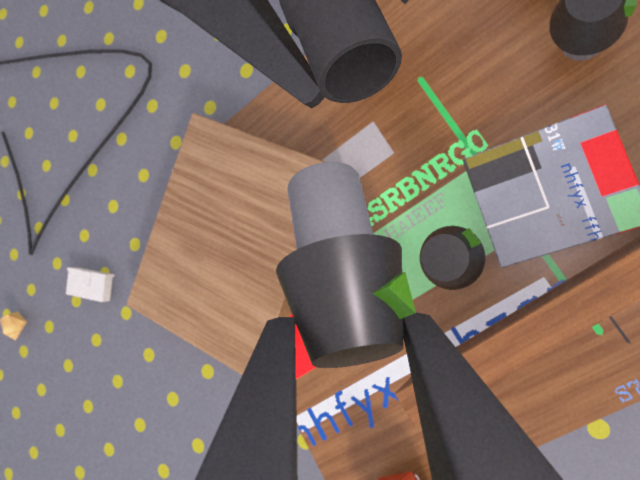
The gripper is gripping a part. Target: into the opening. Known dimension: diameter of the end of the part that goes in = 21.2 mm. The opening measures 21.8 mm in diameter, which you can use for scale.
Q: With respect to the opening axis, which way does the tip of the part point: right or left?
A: Right

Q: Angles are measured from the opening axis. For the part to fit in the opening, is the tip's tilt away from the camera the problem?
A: Yes

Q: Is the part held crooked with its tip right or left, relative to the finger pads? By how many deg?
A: 7° left

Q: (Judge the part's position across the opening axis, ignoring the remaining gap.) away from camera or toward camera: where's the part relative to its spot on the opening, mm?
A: away from camera, 6.1 mm

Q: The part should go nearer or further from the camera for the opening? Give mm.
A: Nearer, 6.1 mm.
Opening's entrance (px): [360, 73]
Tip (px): [323, 182]
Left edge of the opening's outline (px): [326, 88]
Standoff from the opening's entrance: 24.9 mm
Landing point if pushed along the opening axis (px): [298, 115]
